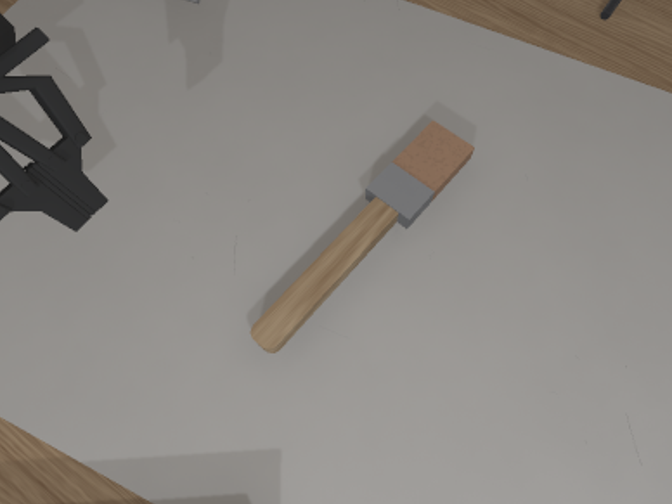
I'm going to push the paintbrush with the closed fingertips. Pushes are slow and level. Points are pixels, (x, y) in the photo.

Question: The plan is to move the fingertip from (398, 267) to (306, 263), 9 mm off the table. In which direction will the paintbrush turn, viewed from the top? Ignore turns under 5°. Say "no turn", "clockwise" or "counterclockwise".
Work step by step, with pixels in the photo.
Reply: In the photo, it goes mostly left.
The center of mass is at (379, 217).
The push's line passes below the center of mass.
Pushing left, below the center of mass, turns it clockwise.
Answer: clockwise
